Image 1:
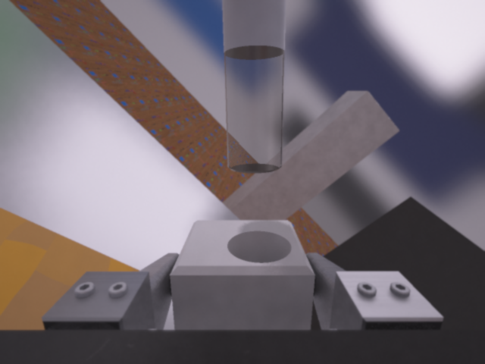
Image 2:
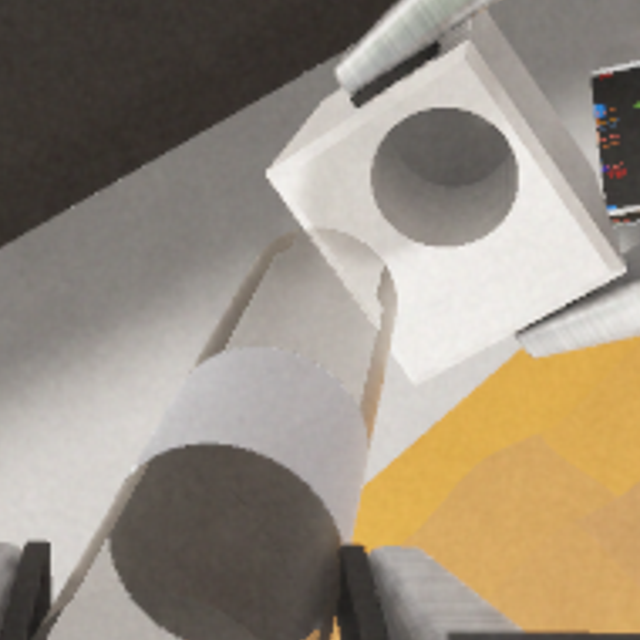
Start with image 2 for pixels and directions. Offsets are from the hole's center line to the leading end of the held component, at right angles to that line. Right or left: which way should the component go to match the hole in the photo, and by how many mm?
Right, 13 mm

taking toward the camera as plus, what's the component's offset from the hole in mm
-17 mm

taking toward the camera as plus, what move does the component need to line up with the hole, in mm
+17 mm
